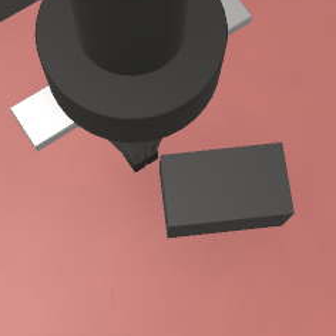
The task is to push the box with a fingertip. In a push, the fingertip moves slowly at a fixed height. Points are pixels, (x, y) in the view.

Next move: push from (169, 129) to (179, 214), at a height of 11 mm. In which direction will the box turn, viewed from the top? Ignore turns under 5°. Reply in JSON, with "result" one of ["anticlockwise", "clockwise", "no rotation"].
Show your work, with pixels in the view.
In the view, it goes mostly down.
The center of mass is at (223, 191).
The push's line passes left of the center of mass.
Pushing down, left of the center of mass, turns it counterclockwise.
Answer: {"result": "anticlockwise"}
